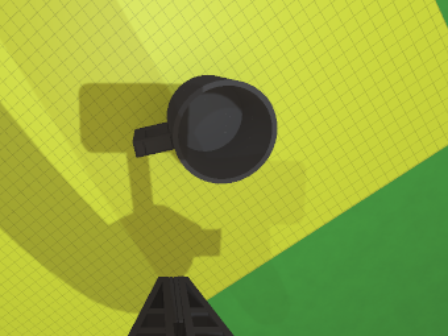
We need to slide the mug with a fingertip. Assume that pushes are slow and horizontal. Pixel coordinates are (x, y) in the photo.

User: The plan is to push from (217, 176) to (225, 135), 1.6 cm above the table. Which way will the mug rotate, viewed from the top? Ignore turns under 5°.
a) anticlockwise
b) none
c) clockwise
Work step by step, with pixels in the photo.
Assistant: In the photo, it goes mostly up.
The center of mass is at (204, 124). Projected to the push's height, it's at (201, 120).
The push's line passes right of the center of mass.
Pushing up, right of the center of mass, turns it counterclockwise.
Answer: a
